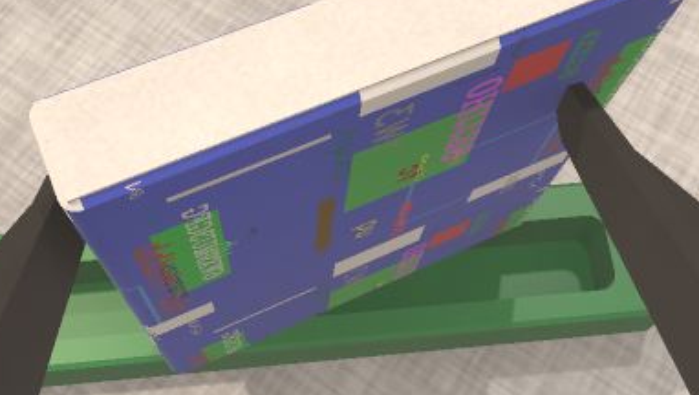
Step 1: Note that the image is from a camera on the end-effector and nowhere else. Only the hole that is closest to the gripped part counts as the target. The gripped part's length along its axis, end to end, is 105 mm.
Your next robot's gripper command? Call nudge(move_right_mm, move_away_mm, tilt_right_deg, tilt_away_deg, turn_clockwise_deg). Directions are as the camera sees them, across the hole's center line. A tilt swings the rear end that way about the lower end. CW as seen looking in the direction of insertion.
nudge(16.6, 2.3, -4, -1, 20)
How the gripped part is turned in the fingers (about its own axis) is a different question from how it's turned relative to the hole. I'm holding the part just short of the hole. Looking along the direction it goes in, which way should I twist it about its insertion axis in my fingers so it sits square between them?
Clockwise
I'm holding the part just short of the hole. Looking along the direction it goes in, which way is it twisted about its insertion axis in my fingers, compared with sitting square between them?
Counterclockwise
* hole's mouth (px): [418, 268]
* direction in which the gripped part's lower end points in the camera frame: [-0.06, 0.42, 0.90]
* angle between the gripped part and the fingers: 53.7°
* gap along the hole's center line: 4.1 mm
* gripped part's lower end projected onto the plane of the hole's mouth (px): [345, 273]
